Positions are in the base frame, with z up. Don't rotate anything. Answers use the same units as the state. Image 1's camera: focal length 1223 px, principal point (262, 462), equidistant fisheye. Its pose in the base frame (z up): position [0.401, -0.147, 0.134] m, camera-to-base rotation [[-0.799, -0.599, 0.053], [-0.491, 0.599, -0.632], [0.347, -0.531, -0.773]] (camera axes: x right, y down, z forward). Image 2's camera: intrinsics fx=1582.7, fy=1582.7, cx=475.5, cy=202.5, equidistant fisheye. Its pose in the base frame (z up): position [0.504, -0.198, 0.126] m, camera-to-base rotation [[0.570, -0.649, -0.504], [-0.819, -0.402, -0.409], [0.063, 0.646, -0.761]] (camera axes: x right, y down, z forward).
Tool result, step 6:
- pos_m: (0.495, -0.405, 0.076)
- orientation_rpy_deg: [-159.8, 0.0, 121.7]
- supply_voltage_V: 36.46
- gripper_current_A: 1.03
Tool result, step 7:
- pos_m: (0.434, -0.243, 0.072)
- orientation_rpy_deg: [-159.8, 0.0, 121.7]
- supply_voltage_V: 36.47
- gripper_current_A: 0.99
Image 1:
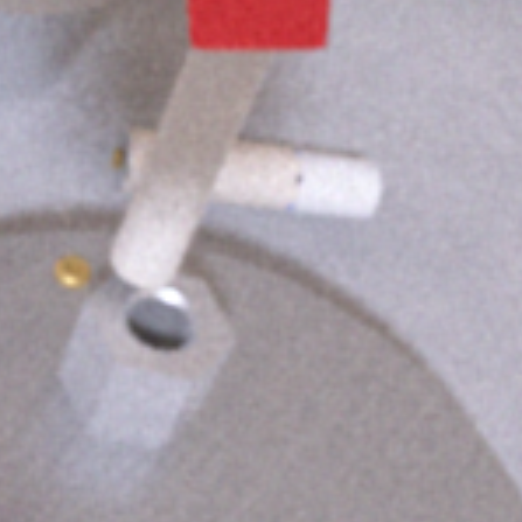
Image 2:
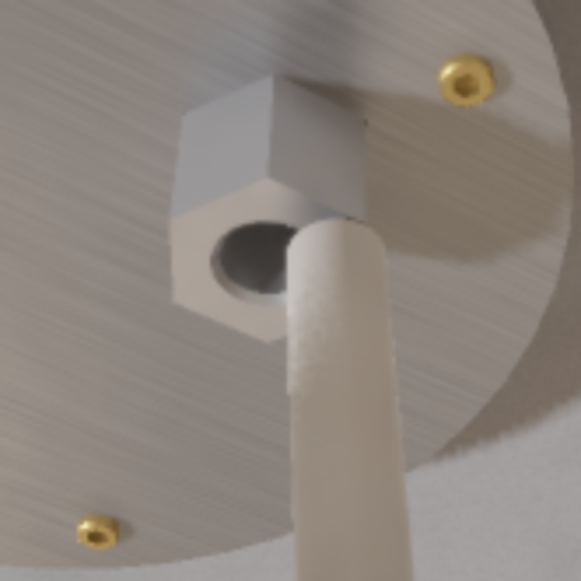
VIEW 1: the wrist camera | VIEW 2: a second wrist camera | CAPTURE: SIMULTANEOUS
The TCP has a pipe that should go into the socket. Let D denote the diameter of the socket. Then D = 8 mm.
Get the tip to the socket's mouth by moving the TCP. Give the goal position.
(0.428, -0.240, 0.069)
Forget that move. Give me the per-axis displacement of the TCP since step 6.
(-0.061, 0.162, -0.004)
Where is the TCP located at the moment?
(0.434, -0.243, 0.072)
